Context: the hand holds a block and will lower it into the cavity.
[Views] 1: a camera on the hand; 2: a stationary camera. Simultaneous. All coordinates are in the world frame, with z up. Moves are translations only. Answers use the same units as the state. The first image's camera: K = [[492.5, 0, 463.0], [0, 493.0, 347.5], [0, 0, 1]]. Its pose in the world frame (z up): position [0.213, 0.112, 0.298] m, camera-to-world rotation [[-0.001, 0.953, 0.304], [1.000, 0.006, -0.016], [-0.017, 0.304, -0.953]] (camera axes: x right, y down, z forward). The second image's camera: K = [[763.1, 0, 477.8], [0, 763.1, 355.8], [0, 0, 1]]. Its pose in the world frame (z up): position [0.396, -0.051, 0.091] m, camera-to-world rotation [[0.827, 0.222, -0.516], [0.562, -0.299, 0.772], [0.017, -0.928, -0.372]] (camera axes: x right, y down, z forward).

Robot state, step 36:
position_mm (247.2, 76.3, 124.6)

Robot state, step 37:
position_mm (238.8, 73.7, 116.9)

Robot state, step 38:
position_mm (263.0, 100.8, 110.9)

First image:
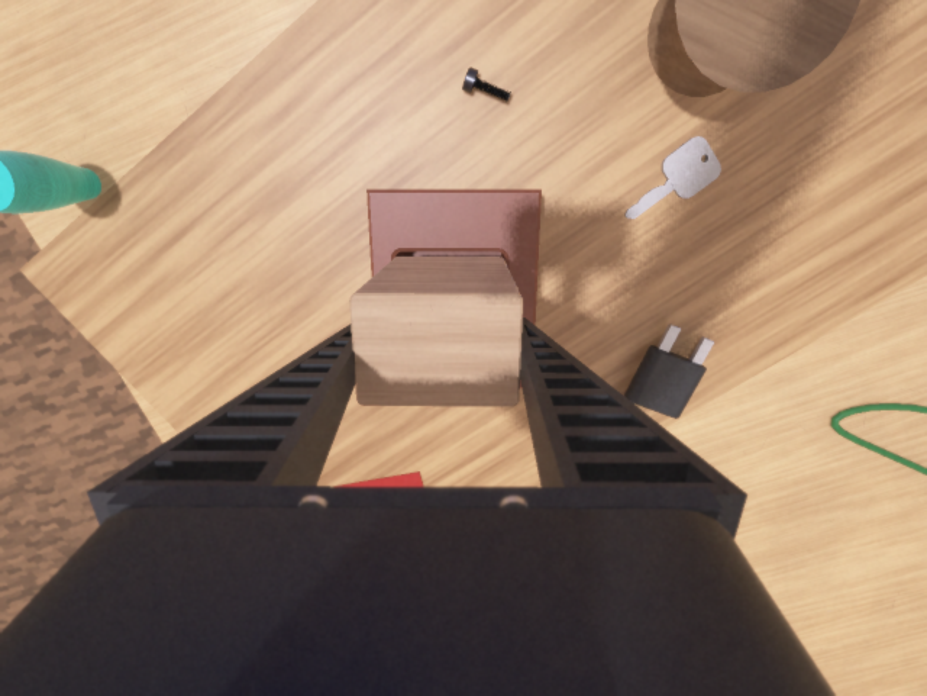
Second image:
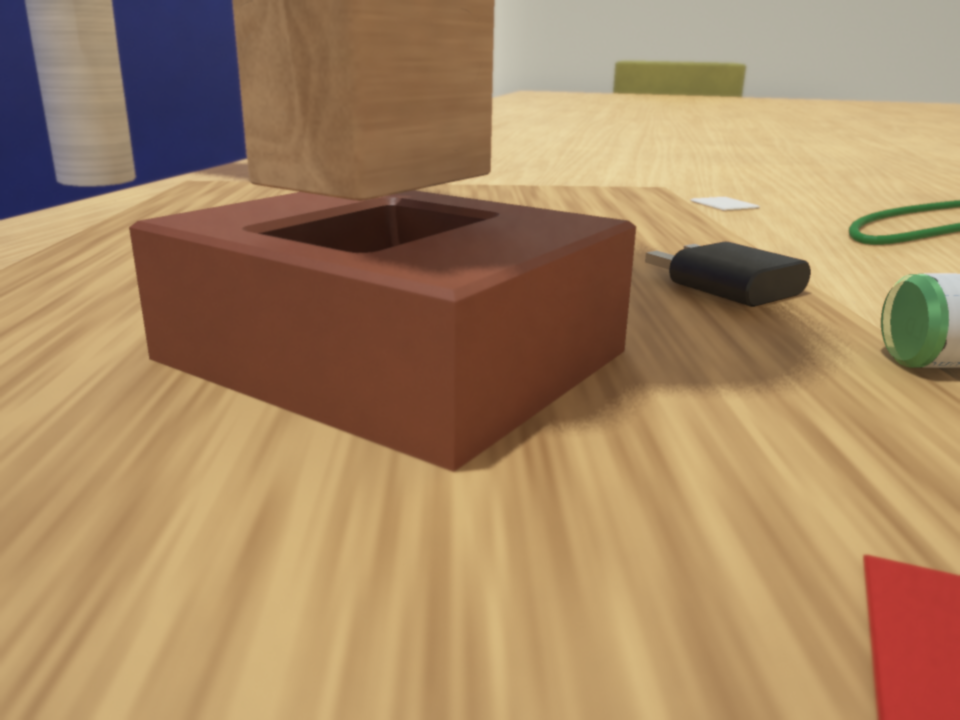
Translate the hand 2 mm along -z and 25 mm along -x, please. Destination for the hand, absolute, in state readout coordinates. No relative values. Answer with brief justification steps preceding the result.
Now at (263.0, 100.8, 110.9)
Move by (-25.0, 0.0, -2.0)
x: 263.0 - 25.0 = 238.0
y: 100.8 + 0.0 = 100.8
z: 110.9 - 2.0 = 108.9
Final answer: (238.0, 100.8, 108.9)
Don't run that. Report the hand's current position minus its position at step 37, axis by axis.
(24.2, 27.1, -6.0)
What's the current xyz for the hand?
(263.0, 100.8, 110.9)
